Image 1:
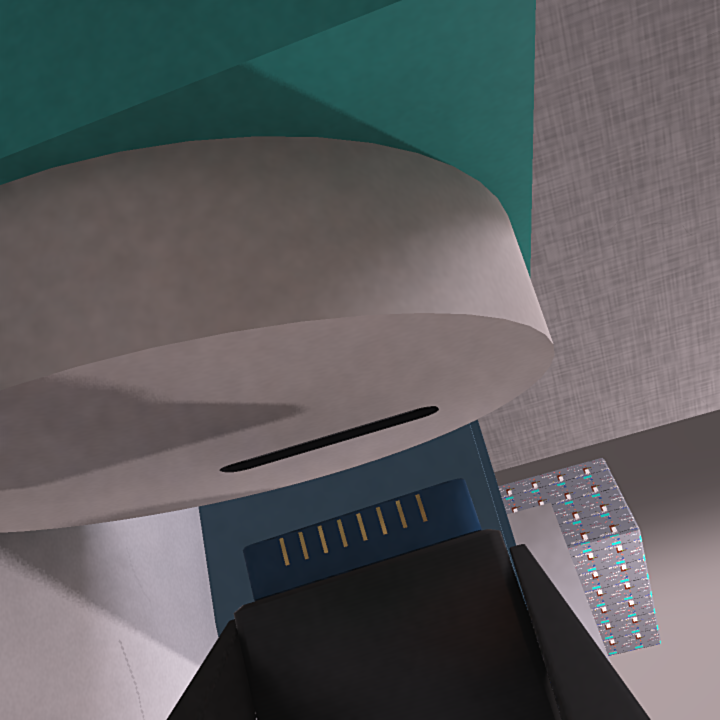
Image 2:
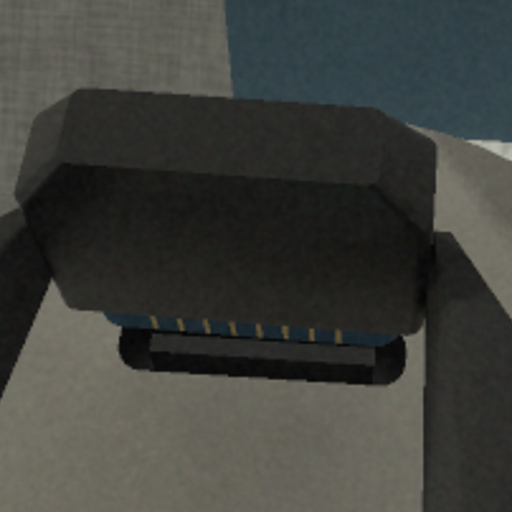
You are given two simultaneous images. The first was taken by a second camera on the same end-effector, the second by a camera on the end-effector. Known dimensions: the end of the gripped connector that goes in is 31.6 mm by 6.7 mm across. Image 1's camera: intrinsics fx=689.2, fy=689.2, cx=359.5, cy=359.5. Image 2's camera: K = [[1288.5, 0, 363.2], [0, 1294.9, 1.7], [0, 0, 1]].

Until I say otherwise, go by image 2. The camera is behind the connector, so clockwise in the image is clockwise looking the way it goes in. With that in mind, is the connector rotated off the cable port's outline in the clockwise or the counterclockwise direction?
It's rotated off in the clockwise direction.

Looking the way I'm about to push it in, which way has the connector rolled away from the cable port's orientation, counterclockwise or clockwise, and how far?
Clockwise, 2°.

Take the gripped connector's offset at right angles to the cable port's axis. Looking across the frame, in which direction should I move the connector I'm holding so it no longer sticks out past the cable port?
To the right.

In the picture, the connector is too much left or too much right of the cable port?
Too much left

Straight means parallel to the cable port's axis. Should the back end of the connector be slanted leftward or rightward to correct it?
It should be slanted rightward.
